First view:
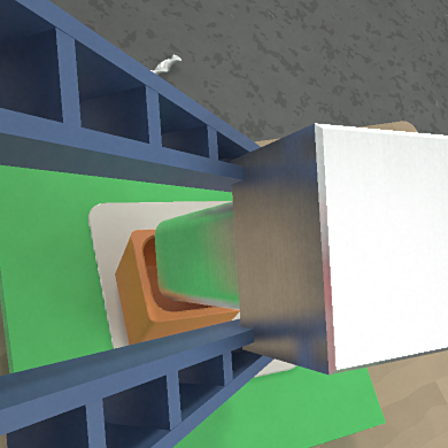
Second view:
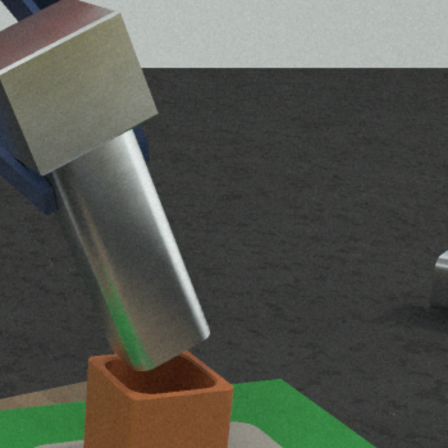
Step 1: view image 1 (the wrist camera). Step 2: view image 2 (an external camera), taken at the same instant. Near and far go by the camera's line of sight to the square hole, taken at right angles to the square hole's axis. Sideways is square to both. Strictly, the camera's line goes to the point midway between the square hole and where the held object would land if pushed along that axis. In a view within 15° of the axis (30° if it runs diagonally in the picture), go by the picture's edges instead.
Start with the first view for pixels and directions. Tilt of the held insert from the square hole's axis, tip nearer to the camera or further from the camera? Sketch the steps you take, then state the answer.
Tip at [195, 258]
50 mm back along its center line: [249, 255]
If it were straight, that would be at [240, 191]
The difference has a component of 39.1 px nearer to the camera
At about 2.4 px/mm, that's 39.1 / 2.4 = 16.3 mm
Its rear end leans asin(16.3 / 50) = 19° that way, so its tip points further from the camera
So: further
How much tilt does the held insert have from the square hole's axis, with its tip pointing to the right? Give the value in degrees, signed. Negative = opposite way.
-16
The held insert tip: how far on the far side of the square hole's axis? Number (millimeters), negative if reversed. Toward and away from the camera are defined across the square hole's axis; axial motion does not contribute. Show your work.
The first view: tip at [195, 258], square hole at [189, 270]
The second view: tip at [159, 339], square hole at [159, 371]
Let g be the gap along the axis, d the offset away from the first view's camera, and s the offset to the right in the first view
s ≈ -0.5 mm
In the first view it looks 5.7 mm out along the axis: 0.51 g + 0.86 d = 5.7
In the second view it looks 12.2 mm out along the axis: 0.92 g - 0.1 d - 0.37 s = 12.2
Solving: g = 12.9 mm, d = -1.0 mm
So: -1.0
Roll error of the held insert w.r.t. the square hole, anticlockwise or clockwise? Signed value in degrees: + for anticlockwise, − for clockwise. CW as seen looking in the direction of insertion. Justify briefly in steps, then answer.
Across its tip, its midline runs from [193, 218] to [198, 297]
Matched to the square hole, that would run from [192, 218] to [199, 297]
So it's rolled about 1° clockwise
So: -1
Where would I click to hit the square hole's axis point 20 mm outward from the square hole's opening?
[203, 249]
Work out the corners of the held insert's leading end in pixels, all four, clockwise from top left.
[153, 219], [229, 217], [234, 293], [159, 301]
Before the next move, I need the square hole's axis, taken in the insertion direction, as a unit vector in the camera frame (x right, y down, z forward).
[-0.45, 0.42, 0.79]
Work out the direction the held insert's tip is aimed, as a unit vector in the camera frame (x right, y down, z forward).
[-0.52, -0.01, 0.85]
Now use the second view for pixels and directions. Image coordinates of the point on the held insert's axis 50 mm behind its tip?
[113, 226]
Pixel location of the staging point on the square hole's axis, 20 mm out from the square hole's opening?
[163, 322]
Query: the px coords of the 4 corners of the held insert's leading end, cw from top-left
[105, 344], [177, 305], [216, 333], [140, 375]
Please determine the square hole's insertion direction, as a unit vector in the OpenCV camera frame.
[-0.02, 0.95, 0.31]
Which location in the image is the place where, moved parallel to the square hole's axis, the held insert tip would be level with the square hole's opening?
[157, 371]
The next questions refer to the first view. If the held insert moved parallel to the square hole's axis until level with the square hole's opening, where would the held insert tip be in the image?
[186, 271]
